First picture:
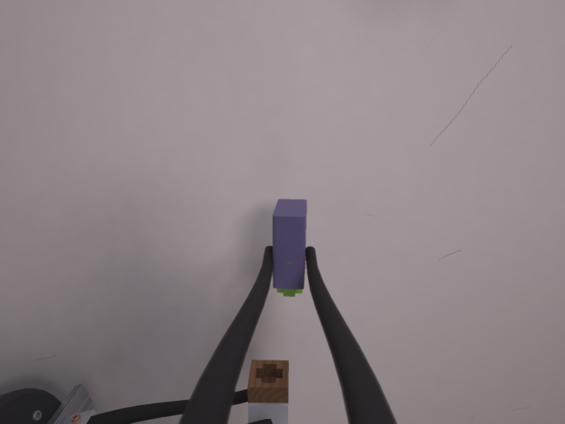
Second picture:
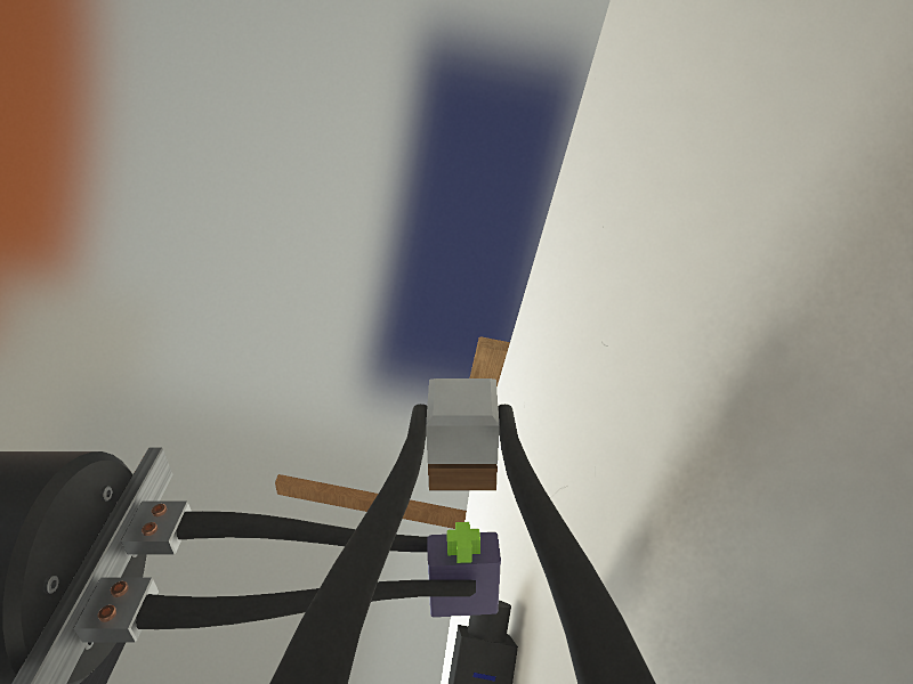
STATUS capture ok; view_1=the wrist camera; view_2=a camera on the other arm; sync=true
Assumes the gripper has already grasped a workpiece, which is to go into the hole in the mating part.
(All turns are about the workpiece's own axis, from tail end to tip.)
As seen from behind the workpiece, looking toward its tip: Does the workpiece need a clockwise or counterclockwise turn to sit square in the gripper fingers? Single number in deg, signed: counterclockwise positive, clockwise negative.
3
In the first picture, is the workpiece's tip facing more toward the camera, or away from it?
Away
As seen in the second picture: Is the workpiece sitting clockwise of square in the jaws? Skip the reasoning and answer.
No
